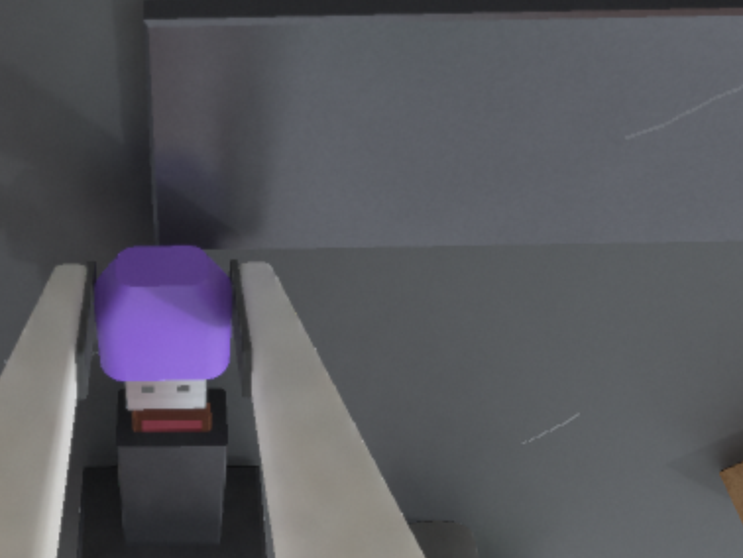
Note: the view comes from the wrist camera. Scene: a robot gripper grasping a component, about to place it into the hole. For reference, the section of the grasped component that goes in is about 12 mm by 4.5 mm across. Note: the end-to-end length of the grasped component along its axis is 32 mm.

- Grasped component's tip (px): (166, 396)
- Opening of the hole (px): (171, 416)
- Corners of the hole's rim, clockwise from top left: (133, 402), (210, 402), (211, 431), (132, 431)
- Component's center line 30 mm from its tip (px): (162, 273)
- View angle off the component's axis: 31°
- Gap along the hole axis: 9.8 mm
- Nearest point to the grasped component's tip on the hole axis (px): (171, 383)
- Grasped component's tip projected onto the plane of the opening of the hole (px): (166, 429)
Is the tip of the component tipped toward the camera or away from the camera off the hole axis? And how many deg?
0°
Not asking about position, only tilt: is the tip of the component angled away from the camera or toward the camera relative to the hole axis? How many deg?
0°
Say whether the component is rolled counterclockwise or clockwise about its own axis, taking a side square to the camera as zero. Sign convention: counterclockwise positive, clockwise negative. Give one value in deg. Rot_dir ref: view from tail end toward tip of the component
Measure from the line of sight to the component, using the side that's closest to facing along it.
-1
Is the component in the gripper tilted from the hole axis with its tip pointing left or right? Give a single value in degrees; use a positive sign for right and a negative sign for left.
1
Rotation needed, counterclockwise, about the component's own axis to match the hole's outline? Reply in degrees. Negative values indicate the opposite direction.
-1
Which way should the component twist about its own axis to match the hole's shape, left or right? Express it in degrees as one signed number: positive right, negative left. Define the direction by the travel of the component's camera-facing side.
-1
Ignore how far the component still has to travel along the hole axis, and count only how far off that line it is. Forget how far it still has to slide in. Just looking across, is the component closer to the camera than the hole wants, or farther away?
closer
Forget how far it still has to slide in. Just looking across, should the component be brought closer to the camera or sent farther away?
farther away
